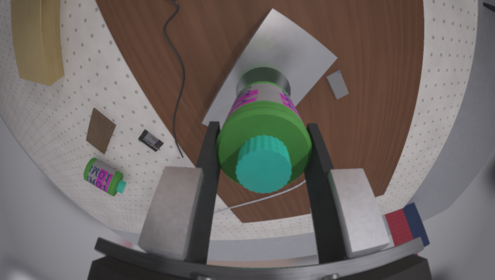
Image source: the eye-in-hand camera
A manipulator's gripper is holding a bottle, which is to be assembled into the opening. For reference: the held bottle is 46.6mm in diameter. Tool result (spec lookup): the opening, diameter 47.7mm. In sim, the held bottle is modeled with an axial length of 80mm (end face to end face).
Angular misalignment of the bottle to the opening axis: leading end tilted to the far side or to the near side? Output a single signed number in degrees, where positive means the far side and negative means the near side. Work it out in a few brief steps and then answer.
Leading end at (263, 109)
50 mm back along its center line: (263, 139)
If it were straight, that would be at (265, 155)
The difference has a component of 14.3 px to the near side
At about 1.27 px/mm, that's 14.3 / 1.27 = 11.3 mm
Its back end leans asin(11.3 / 50) = 13° that way, so its leading end points to the far side
Final answer: 13
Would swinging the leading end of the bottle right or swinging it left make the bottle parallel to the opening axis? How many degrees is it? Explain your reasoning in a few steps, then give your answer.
Leading end at (263, 109)
50 mm back along its center line: (263, 139)
If it were straight, that would be at (265, 155)
The difference has a component of 1.2 px left
At about 1.76 px/mm, that's 1.2 / 1.76 = 0.7 mm
Its back end leans asin(0.7 / 50) = 1° that way, so its leading end points right
Final answer: 1° left
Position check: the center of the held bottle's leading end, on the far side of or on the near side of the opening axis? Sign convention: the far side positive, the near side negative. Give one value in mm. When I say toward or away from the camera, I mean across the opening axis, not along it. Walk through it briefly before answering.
Leading end at (263, 109), opening at (263, 92)
Gap along the axis ≈ 18.0 mm
Pushed straight in, it lands at (262, 98)
Its miss has a component of 5.7 px to the far side
Scale that way ≈ 1.01 px/mm
Offset = 5.7 / 1.01 = 5.6 mm
Final answer: 5.6
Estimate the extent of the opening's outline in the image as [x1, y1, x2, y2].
[235, 67, 290, 115]
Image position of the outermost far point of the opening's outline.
(265, 115)
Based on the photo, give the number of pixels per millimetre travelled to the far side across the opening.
1.0
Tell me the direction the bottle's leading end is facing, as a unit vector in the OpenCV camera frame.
[0.07, -0.48, 0.88]
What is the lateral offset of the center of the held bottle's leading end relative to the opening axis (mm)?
5.8
